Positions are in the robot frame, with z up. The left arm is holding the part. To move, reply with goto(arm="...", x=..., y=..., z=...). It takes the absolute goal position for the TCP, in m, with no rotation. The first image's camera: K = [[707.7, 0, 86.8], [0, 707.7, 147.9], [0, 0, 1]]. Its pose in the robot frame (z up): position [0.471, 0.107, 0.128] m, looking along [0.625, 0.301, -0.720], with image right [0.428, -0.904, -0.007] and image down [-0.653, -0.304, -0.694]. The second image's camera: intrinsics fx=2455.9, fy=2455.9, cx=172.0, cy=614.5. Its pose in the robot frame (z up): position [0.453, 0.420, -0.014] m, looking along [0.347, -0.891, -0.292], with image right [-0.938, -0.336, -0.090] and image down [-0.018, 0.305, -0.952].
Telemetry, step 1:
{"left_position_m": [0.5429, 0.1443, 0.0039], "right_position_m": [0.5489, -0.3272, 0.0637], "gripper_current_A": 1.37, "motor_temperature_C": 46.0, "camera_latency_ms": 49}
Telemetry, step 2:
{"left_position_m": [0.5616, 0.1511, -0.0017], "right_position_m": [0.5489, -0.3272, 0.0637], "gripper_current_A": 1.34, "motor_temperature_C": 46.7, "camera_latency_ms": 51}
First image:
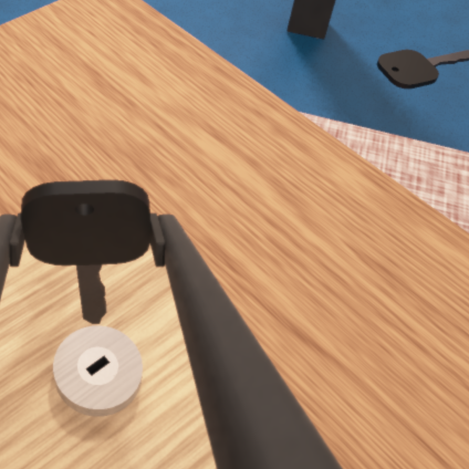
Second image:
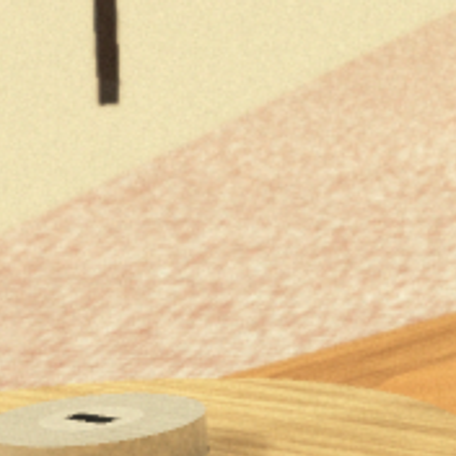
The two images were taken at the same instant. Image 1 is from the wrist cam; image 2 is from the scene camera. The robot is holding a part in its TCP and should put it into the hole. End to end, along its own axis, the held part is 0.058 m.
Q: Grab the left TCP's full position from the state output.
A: [0.5616, 0.1511, -0.0017]

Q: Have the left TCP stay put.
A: goto(arm="left", x=0.5616, y=0.1511, z=-0.0017)
